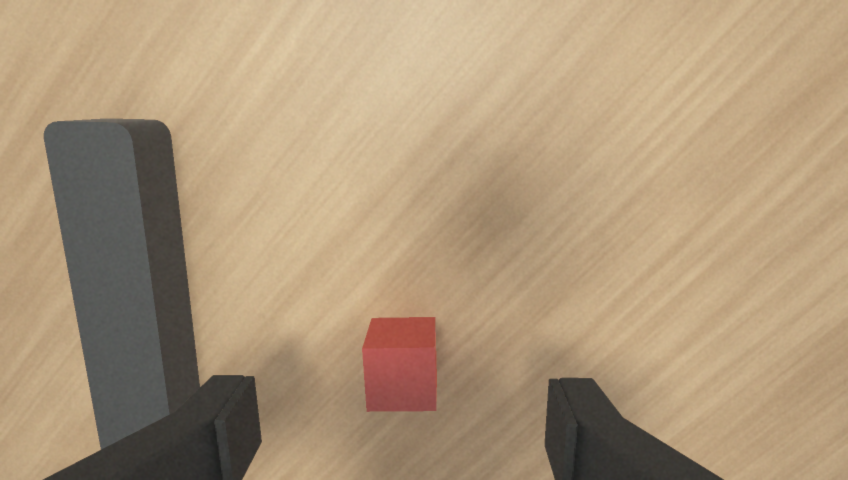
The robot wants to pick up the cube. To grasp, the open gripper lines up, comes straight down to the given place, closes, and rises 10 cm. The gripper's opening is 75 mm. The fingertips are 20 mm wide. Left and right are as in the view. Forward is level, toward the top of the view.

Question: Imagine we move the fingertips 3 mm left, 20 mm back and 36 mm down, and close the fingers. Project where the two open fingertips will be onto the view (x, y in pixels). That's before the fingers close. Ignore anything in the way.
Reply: (293, 396) and (512, 398)

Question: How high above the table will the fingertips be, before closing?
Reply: 5 mm

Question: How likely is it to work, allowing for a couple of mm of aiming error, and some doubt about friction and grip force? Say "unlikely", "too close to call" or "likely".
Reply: likely
